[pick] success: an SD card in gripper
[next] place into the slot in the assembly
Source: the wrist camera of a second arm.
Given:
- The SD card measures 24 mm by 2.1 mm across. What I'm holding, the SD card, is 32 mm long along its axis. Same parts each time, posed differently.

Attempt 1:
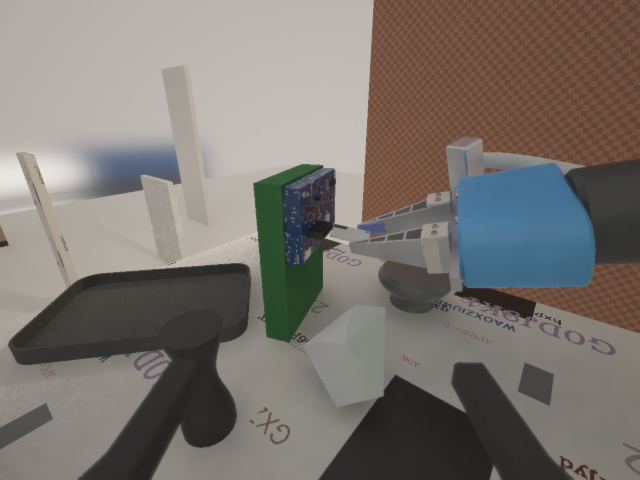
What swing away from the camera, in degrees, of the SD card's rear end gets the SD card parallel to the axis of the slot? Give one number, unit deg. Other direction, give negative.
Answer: -8
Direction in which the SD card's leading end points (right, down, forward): [-0.96, -0.22, 0.15]

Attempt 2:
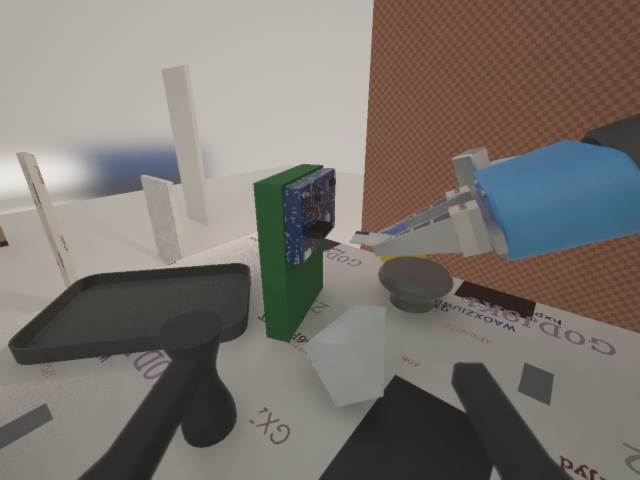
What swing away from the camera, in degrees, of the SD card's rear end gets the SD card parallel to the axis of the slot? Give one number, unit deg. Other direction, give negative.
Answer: 0
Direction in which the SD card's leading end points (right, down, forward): [-0.95, -0.12, 0.29]

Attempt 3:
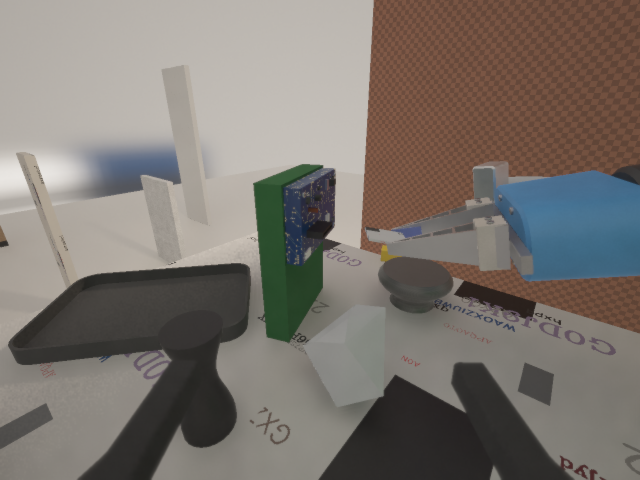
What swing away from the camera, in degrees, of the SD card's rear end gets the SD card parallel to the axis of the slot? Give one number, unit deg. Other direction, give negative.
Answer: -21
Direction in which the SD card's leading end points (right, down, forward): [-0.98, -0.17, -0.07]

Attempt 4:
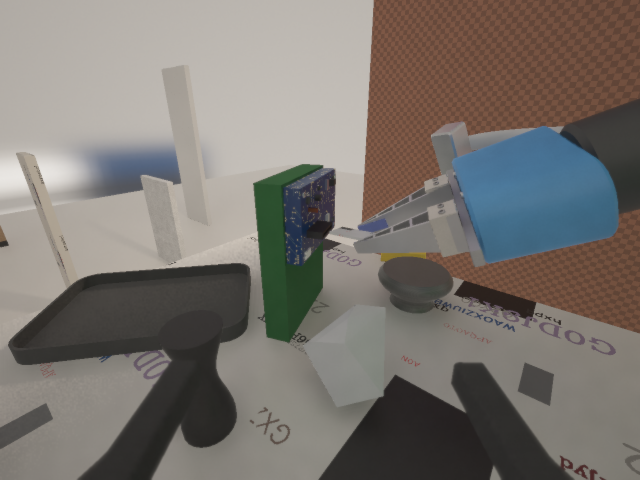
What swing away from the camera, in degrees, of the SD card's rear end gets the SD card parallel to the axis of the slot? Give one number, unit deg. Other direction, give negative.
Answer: 11
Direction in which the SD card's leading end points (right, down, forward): [-0.86, -0.20, 0.47]

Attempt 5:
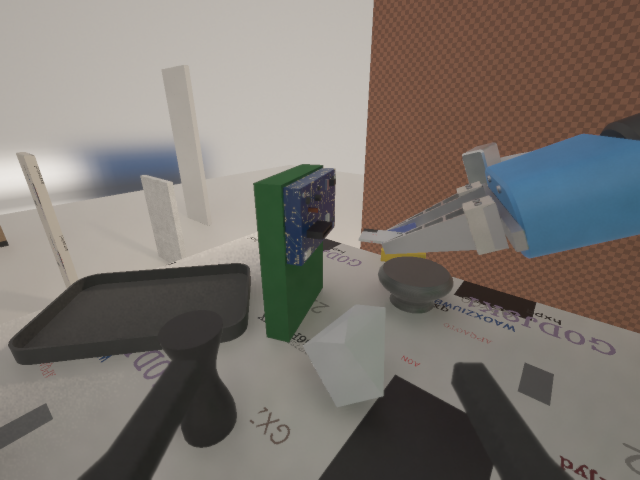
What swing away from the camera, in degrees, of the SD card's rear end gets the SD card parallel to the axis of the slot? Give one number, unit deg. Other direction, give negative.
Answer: 0
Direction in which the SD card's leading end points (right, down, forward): [-0.95, -0.12, 0.29]

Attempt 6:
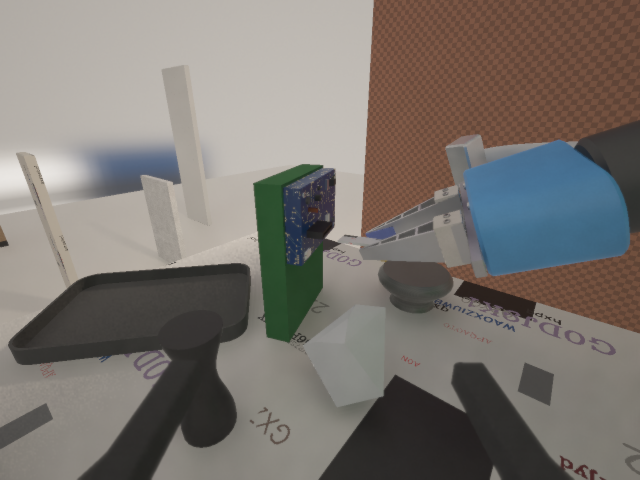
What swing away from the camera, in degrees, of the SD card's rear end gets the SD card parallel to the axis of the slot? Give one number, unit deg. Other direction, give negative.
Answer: 0
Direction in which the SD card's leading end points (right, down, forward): [-0.95, -0.13, 0.29]
